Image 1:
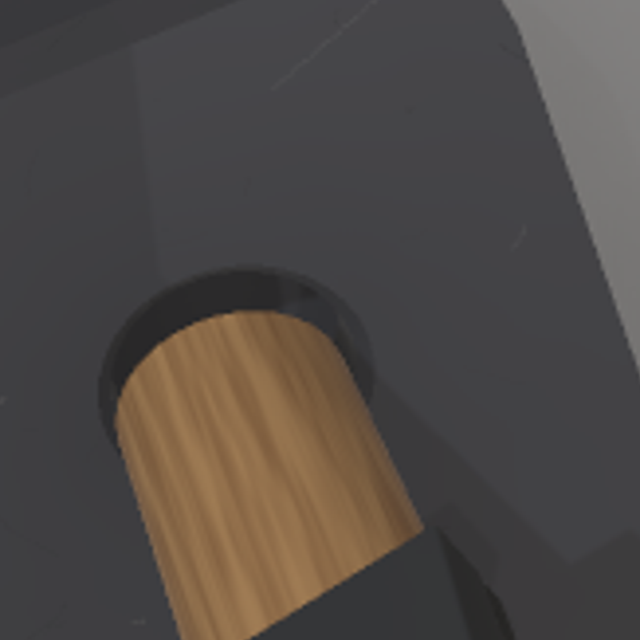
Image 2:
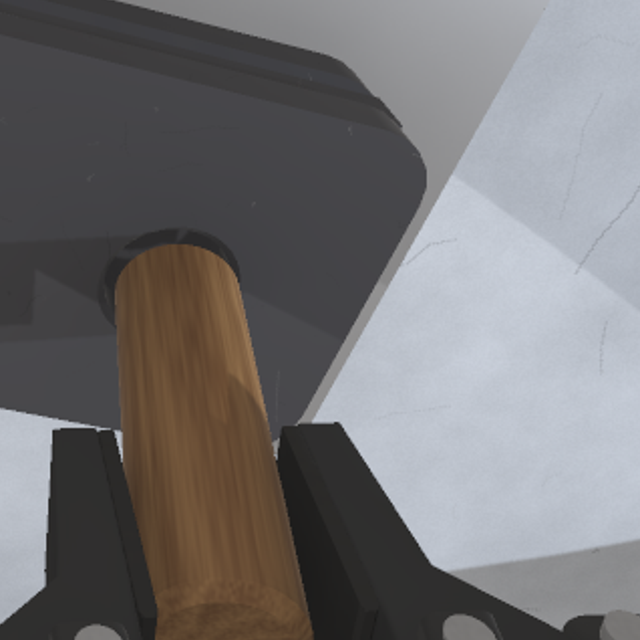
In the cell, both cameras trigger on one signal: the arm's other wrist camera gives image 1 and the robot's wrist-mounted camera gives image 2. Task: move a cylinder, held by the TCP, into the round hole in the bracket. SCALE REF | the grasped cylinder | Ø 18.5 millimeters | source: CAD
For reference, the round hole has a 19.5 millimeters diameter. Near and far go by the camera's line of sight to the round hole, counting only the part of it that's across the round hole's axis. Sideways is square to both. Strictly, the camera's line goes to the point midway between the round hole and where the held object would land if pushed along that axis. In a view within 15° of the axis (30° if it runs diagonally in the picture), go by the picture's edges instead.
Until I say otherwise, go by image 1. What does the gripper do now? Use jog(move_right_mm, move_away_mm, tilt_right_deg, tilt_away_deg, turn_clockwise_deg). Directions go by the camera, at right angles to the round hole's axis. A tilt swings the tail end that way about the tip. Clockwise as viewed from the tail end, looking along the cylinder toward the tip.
jog(0.8, 0.5, -3, -7, 0)
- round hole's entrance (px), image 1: [236, 386]
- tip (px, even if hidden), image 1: [227, 393]
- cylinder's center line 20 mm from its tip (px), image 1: [302, 581]
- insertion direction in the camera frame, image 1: [-0.07, -0.39, 0.92]
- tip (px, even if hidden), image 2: [175, 288]
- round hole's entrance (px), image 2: [168, 286]
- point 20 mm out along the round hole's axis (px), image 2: [200, 377]
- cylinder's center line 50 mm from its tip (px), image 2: [212, 568]
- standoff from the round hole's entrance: 1 mm
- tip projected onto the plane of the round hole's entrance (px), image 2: [174, 283]
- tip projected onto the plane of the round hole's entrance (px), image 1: [225, 384]
